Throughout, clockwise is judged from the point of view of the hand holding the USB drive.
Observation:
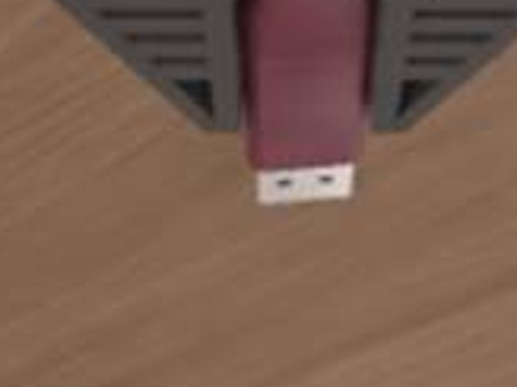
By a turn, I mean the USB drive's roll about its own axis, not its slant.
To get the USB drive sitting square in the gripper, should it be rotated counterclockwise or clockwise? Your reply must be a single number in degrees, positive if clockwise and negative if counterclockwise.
6
